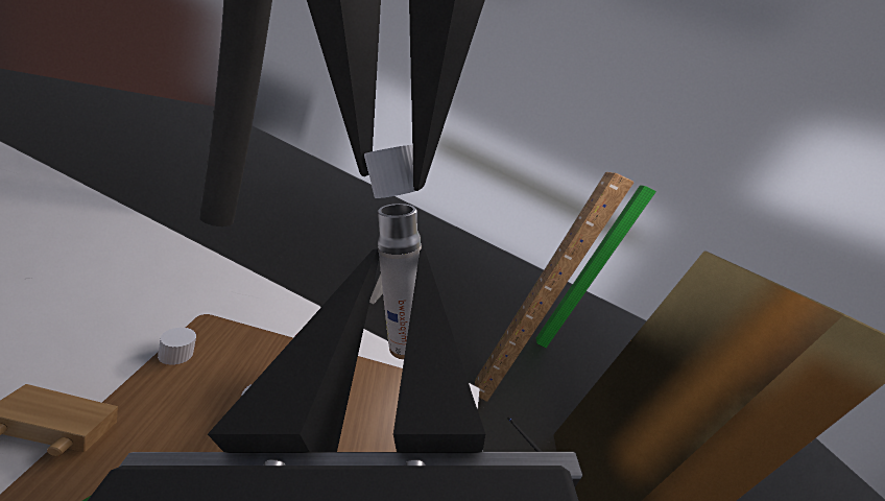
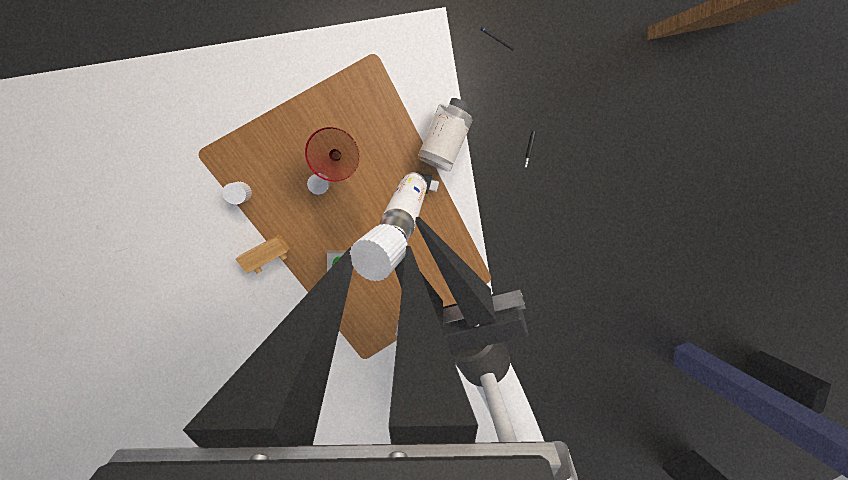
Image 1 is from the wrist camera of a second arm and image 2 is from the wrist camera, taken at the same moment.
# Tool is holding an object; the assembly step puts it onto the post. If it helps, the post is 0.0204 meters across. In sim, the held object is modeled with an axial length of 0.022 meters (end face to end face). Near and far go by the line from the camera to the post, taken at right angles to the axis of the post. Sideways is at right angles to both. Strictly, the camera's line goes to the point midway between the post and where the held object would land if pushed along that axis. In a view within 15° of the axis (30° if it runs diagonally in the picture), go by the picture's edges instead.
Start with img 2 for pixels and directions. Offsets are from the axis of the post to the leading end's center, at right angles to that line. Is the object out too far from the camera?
No
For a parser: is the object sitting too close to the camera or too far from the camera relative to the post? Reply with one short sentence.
It is too close to the camera.
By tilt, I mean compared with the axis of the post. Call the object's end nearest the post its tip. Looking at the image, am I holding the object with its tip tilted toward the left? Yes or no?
No
